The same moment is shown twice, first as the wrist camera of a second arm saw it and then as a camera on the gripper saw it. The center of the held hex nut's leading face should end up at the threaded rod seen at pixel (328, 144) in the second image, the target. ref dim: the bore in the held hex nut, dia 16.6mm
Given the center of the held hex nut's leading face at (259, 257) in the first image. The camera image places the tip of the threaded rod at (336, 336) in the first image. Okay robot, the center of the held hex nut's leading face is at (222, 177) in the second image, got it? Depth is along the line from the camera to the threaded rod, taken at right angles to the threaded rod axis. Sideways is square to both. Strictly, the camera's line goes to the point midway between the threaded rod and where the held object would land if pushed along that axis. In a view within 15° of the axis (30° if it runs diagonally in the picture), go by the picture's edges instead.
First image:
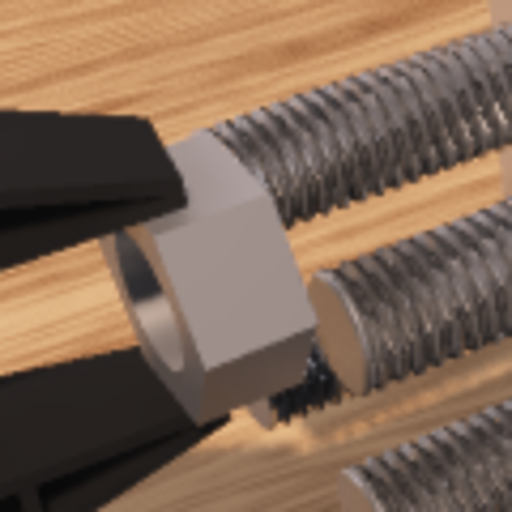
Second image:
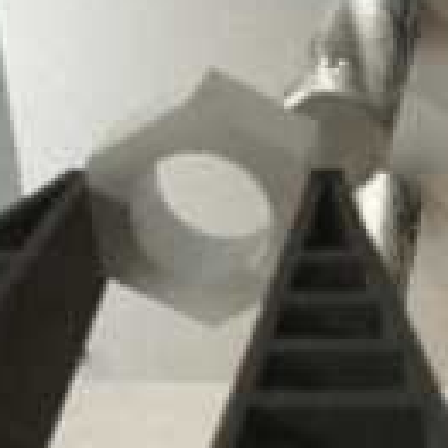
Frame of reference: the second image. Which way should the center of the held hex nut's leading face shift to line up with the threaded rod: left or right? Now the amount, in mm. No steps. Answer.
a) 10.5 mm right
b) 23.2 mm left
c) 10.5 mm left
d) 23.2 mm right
a
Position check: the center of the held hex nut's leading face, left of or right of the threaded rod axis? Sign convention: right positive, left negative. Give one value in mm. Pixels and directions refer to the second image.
-10.5
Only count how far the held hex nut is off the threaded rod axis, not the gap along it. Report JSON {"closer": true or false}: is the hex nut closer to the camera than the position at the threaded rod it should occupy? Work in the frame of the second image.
{"closer": false}
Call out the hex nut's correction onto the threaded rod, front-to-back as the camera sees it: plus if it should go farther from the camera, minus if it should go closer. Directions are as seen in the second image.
-7.5 mm
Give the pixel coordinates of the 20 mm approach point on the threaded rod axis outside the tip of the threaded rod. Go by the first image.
(179, 397)
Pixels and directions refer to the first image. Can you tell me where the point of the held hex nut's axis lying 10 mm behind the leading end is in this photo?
(178, 289)
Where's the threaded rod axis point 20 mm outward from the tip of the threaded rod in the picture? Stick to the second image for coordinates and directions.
(306, 203)
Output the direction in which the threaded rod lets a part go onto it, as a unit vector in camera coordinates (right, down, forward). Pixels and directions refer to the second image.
[-0.01, -0.44, 0.90]
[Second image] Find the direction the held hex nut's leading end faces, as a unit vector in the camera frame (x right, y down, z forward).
[-0.03, -0.43, 0.90]
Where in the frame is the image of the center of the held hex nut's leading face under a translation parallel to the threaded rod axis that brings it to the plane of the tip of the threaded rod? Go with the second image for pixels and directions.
(233, 158)
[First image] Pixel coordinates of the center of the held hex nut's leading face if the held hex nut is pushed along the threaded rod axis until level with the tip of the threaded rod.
(314, 237)
